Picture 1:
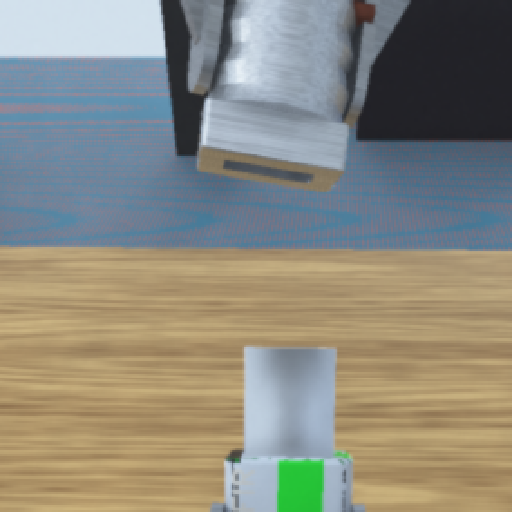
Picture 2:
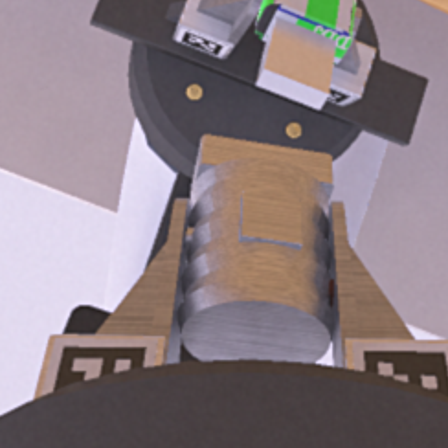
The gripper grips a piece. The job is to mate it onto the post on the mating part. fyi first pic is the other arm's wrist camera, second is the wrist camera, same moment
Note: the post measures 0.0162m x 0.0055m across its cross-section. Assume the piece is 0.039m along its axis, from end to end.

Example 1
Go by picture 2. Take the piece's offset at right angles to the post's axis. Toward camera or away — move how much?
6.0 mm away from the camera.

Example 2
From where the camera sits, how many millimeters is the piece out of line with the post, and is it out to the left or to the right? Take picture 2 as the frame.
3.1 mm, to the left

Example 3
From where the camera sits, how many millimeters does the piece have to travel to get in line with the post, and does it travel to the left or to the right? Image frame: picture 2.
3.1 mm, to the right

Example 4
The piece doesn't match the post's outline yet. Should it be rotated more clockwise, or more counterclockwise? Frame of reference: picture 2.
It should be rotated more clockwise.

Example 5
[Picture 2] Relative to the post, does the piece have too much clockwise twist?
No.

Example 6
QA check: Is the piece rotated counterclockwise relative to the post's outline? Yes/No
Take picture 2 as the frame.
Yes

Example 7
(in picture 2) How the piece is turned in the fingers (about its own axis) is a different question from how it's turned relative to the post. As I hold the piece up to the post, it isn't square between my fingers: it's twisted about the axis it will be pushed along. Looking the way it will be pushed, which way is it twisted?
Clockwise

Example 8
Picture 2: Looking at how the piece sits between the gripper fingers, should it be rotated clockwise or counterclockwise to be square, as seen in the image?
Counterclockwise

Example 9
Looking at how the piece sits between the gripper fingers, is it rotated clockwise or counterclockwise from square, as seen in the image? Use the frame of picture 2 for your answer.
Clockwise

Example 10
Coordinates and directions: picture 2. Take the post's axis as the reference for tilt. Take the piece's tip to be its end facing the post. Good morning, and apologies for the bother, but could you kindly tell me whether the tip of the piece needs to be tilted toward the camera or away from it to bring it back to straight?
Toward

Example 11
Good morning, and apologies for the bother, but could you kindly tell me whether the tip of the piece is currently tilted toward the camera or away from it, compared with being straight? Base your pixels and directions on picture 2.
Away

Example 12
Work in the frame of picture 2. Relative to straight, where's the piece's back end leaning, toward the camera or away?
It's leaning toward the camera.

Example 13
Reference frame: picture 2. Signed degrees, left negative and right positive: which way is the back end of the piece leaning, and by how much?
+7°

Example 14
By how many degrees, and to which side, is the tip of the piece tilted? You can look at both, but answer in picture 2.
7° to the left

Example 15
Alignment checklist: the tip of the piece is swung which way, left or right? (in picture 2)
left
